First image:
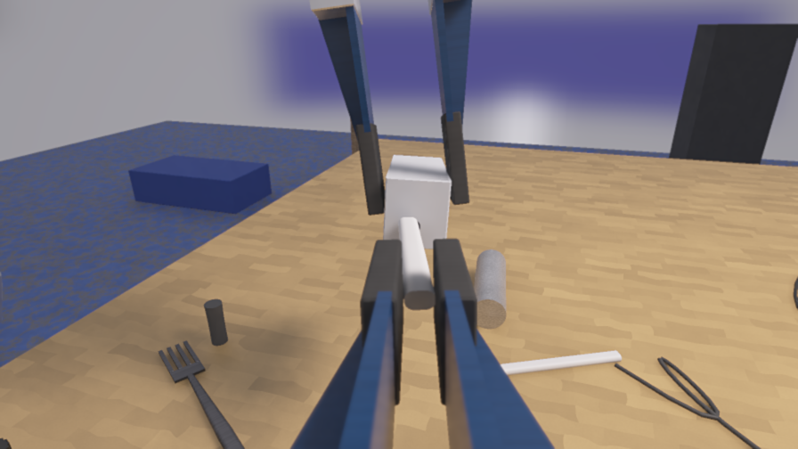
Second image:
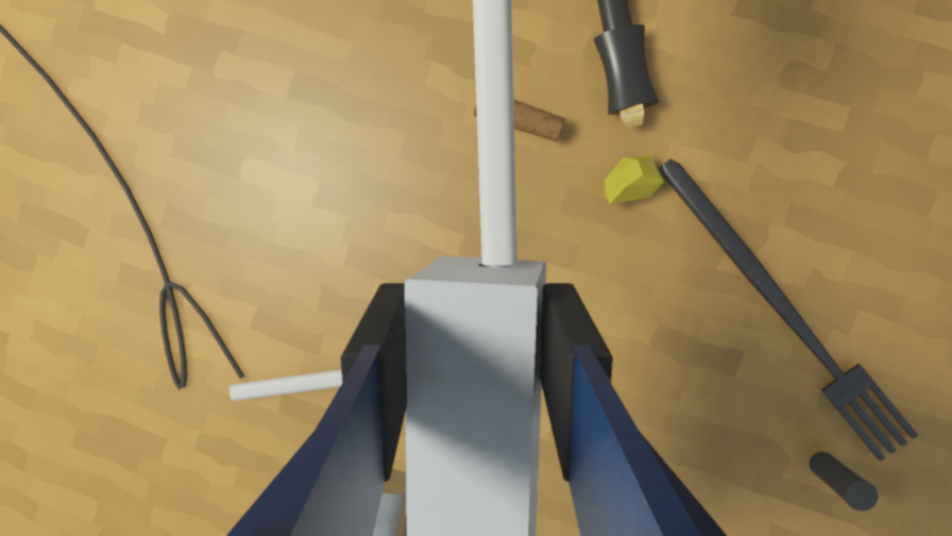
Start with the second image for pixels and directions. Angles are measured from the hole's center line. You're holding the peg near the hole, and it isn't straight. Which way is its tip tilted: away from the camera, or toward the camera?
away

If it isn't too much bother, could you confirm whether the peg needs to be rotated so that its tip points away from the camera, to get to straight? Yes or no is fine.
No

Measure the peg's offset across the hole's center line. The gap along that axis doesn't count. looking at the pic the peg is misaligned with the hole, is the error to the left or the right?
to the right

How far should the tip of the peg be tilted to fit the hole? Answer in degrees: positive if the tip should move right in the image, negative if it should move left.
-3°

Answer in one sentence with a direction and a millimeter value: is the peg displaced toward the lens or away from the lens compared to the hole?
It is displaced 2 mm toward the lens.

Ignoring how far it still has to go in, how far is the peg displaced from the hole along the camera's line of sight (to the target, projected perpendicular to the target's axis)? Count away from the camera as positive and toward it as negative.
-2 mm

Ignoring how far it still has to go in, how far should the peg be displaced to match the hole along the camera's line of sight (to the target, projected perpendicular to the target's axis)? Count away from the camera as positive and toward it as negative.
+2 mm
